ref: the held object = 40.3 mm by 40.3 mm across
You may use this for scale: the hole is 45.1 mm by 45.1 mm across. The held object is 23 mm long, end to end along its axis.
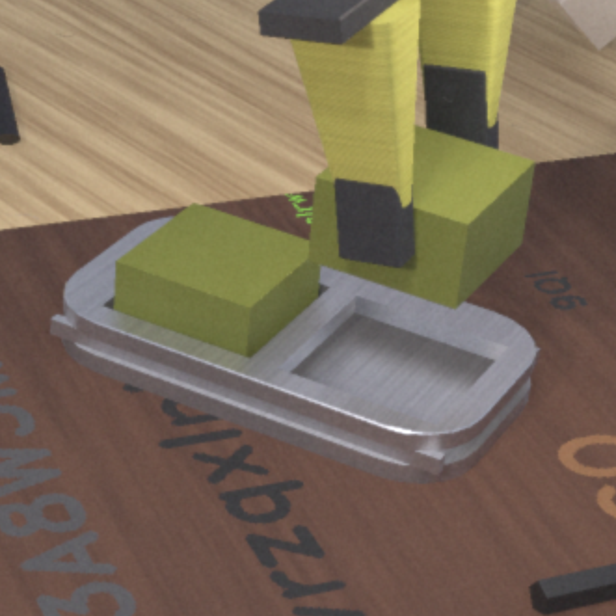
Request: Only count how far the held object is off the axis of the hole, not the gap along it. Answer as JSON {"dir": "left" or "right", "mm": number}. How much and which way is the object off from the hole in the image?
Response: {"dir": "right", "mm": 1.9}
